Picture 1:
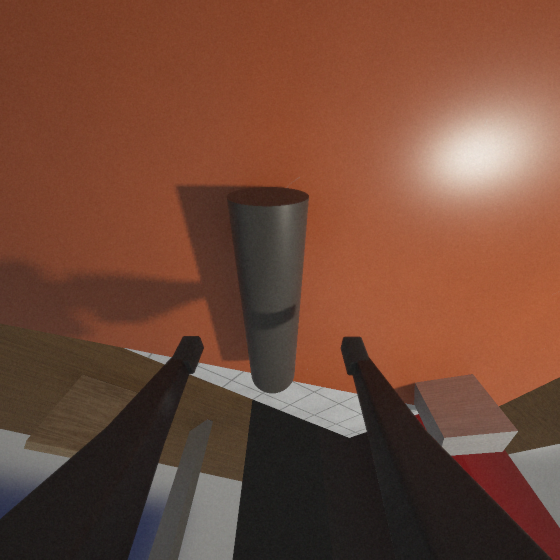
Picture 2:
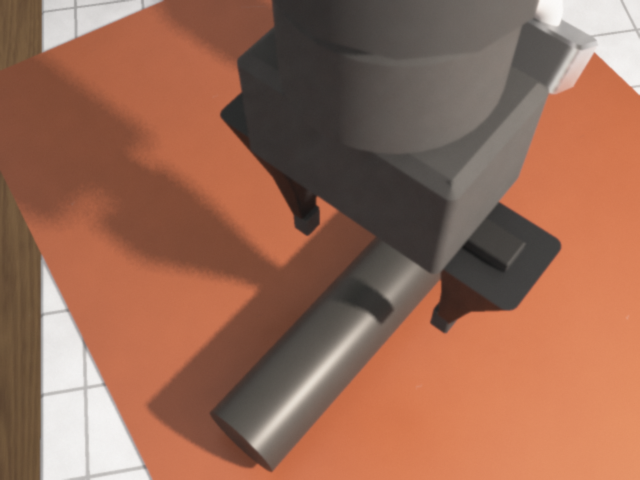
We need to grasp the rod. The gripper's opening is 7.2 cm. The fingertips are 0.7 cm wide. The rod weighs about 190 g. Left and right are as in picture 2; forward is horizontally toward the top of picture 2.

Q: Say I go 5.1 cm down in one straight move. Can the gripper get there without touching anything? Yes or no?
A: Yes
